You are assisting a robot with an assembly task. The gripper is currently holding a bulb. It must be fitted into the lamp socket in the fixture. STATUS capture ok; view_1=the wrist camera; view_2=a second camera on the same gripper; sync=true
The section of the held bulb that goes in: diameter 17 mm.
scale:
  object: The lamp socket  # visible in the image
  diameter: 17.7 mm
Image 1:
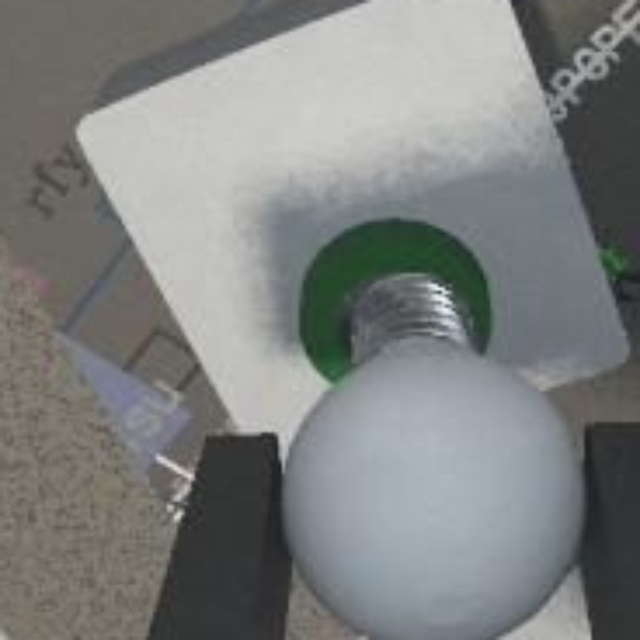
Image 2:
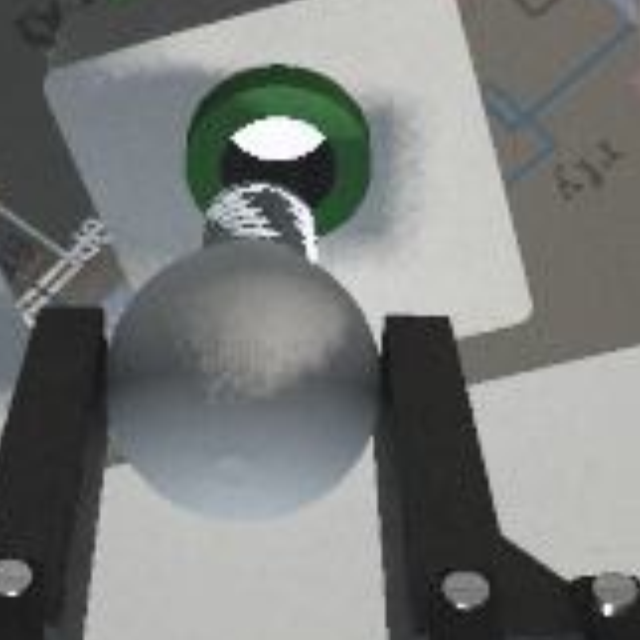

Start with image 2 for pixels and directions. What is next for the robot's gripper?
Swing the bulb's tail end 3° to the right and 3° further from the camera, pivoting on its leading end. Move the bulb 2.5 mm to the right and 5.1 mm nearer to the camera. Then push it straight in.
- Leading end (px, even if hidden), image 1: (410, 321)
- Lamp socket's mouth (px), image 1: (395, 325)
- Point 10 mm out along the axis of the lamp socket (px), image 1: (395, 360)
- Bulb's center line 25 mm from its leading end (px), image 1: (424, 431)
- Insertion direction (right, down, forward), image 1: [0.01, -0.63, 0.78]
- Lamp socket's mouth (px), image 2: (278, 169)
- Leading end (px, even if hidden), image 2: (261, 227)
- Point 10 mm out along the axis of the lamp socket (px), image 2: (278, 205)
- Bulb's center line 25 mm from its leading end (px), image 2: (249, 324)
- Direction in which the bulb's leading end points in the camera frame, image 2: [0.07, -0.57, 0.82]
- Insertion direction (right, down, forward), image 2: [0.01, -0.62, 0.78]
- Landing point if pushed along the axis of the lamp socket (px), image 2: (262, 197)
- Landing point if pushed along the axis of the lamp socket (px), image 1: (410, 294)
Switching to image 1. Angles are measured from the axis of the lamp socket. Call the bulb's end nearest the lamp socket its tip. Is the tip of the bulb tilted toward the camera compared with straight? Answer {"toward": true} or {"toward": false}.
{"toward": true}
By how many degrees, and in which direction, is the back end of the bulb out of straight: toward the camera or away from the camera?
3°, away from the camera
